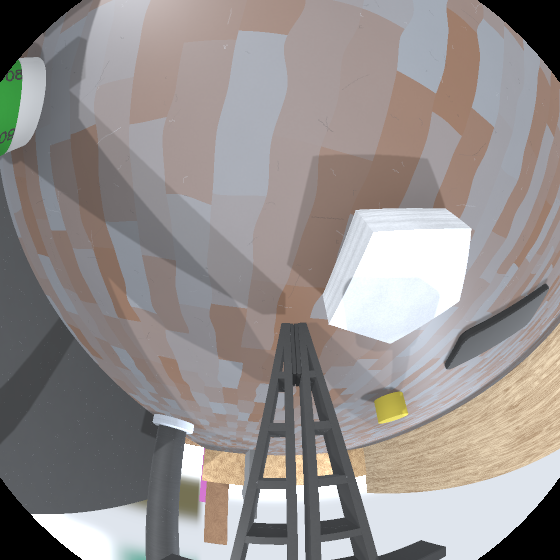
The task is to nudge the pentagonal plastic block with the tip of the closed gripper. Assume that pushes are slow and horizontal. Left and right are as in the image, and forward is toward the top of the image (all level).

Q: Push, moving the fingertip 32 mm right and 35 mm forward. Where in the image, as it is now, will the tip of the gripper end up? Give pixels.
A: (373, 277)

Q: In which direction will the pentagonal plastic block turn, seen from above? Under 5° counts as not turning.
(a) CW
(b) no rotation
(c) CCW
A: a

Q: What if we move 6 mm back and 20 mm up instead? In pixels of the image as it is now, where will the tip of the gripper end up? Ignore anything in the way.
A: (294, 372)

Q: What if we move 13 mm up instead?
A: (293, 354)
